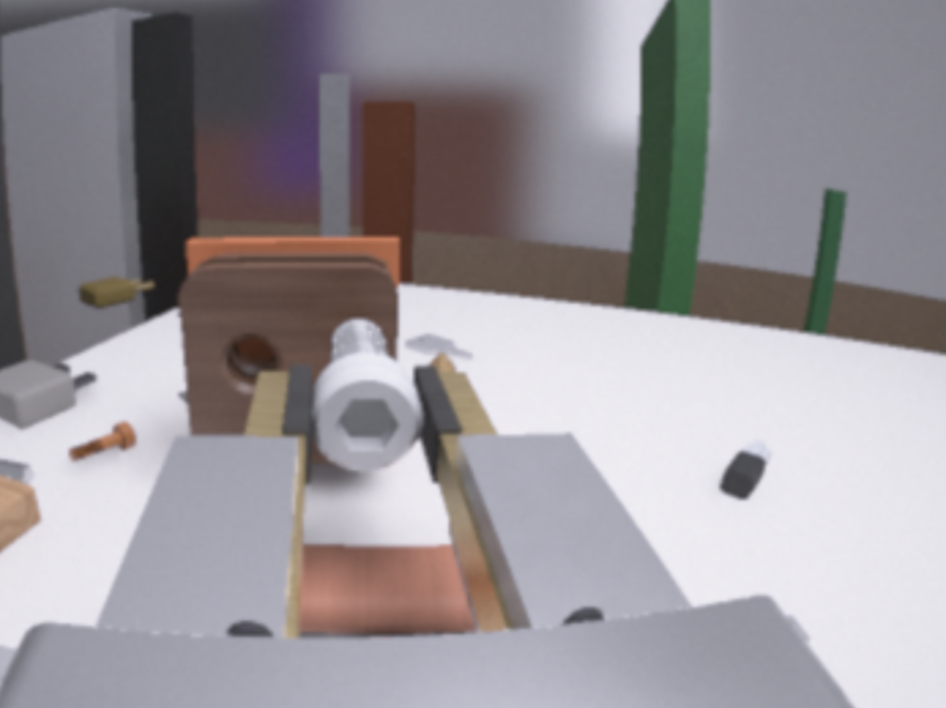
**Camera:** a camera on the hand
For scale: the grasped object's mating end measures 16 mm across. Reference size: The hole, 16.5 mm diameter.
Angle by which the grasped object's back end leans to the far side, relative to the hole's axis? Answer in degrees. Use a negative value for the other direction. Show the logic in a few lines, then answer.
If it were straight, the grasped object would be seen about 19° from end-on
It's seen about 19° from end-on
Its back end leans 19 - 19 = 0°
Answer: 0
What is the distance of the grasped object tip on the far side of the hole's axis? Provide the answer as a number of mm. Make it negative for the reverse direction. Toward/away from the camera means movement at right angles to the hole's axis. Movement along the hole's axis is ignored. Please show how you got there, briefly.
Tip at (357, 344), hole at (250, 363)
Gap along the axis ≈ 9.0 mm
Pushed straight in, it lands at (356, 335)
Its miss has a component of 39.8 px to the near side
Scale that way ≈ 2.98 px/mm
Offset = 39.8 / 2.98 = 13.4 mm
Answer: -13.4
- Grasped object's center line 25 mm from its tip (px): (361, 374)
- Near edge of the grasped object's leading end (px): (360, 321)
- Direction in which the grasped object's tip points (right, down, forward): [0.01, -0.32, 0.95]
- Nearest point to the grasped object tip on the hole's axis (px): (247, 374)
